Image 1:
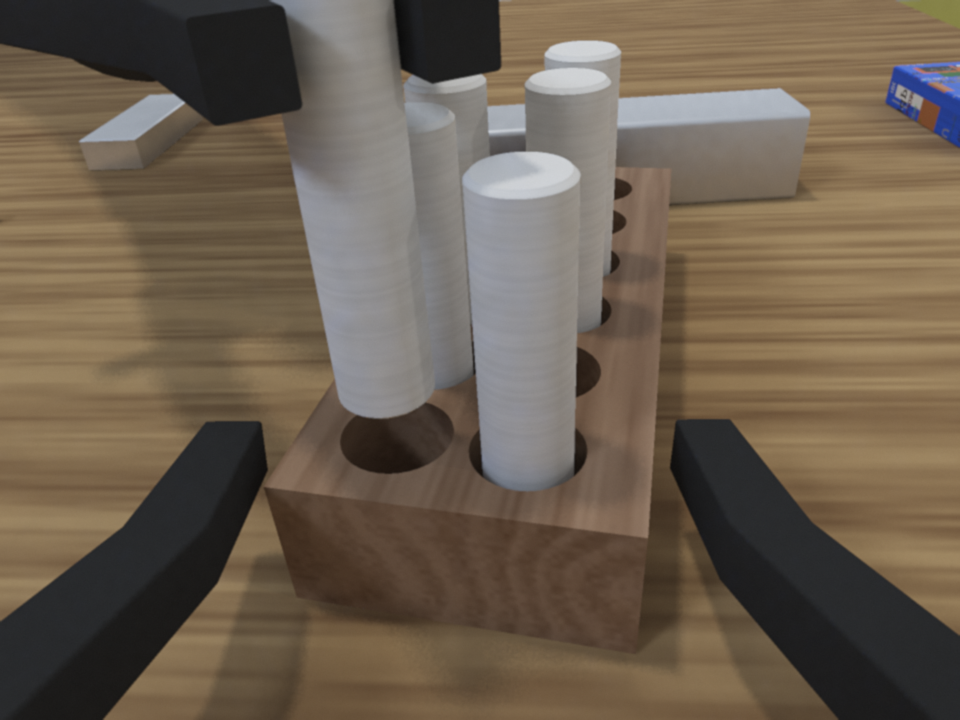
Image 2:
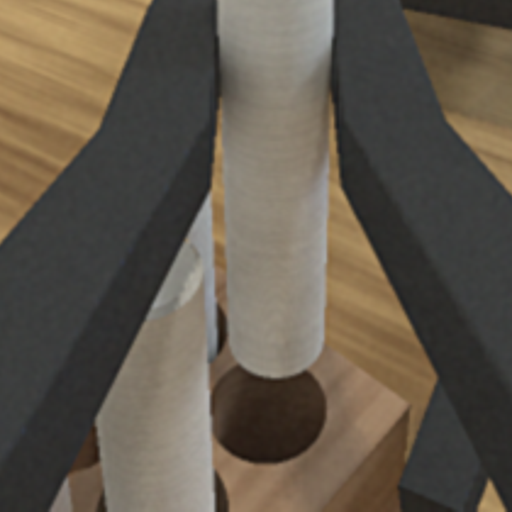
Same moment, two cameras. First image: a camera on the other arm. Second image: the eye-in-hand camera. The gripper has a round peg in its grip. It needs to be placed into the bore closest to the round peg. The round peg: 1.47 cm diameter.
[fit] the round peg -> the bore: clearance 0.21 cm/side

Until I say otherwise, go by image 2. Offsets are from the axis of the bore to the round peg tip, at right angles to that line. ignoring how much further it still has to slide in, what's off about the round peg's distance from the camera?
it's too far
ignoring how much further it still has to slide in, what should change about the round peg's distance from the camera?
make it closer
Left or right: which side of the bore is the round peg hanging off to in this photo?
right
